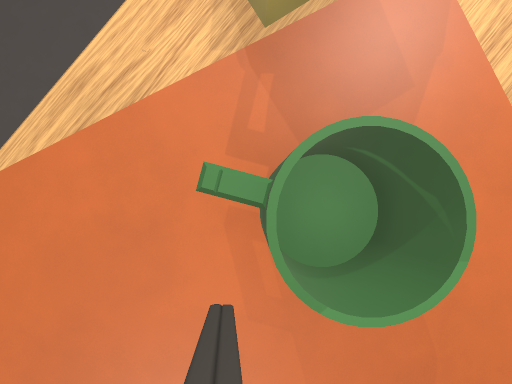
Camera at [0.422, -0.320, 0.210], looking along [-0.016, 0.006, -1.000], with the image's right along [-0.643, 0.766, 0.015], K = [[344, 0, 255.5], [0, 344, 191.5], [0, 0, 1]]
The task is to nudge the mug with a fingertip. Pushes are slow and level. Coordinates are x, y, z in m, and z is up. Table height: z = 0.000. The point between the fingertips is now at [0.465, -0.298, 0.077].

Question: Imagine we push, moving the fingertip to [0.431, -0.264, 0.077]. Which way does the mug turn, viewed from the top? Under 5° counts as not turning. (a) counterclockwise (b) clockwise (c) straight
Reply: a

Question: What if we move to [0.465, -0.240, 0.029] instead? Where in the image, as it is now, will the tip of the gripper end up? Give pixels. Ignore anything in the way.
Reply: [314, 354]
